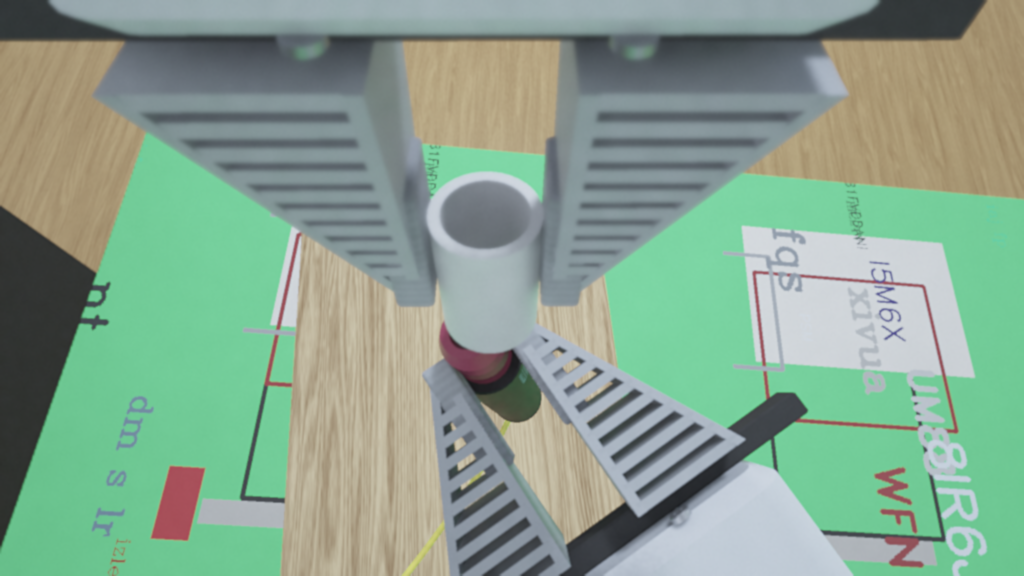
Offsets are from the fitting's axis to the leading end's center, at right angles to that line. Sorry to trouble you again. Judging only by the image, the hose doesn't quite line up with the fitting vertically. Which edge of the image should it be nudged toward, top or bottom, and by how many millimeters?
Bottom, 2.6 mm
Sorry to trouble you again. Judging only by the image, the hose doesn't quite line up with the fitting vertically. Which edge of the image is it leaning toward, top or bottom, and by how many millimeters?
Top, 2.6 mm
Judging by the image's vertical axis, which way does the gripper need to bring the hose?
Down
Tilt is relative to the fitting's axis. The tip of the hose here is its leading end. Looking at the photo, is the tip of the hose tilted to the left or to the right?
To the left.
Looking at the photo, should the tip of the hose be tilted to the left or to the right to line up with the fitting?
To the right.
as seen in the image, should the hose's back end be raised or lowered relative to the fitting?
it should be lowered.
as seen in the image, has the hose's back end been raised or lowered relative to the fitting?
it's been raised.
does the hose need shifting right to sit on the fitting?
no
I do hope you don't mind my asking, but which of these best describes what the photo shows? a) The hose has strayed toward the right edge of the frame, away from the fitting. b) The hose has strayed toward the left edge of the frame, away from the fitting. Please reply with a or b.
a
